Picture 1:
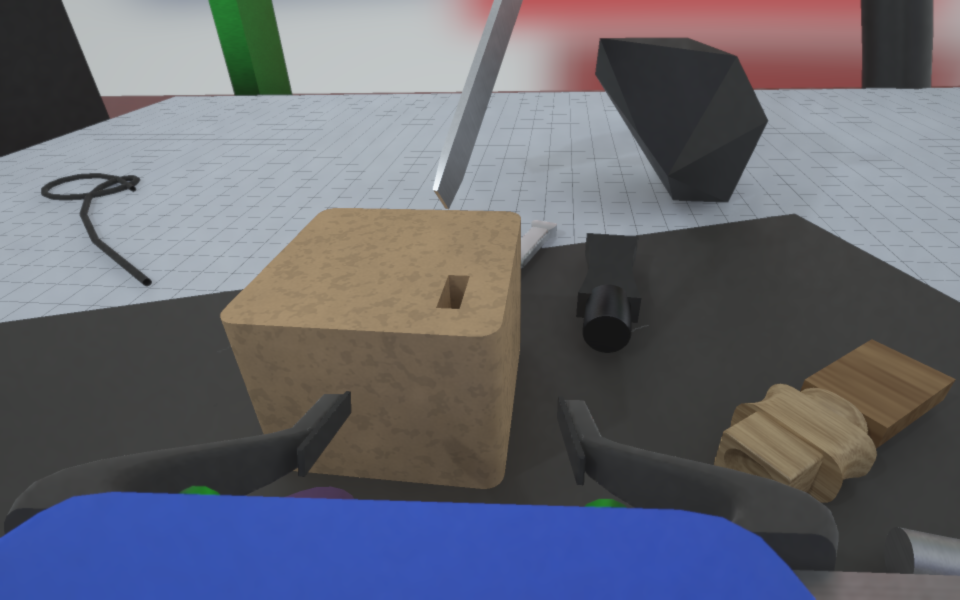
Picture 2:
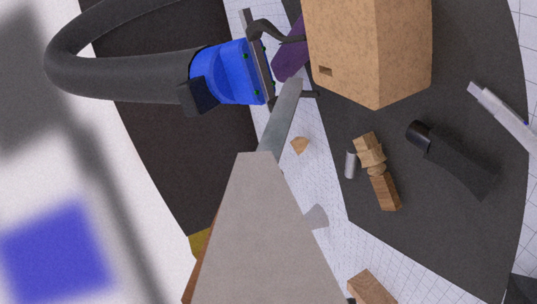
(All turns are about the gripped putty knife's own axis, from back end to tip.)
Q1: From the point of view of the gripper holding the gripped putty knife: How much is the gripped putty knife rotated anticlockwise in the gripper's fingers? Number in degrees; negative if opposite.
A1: +5
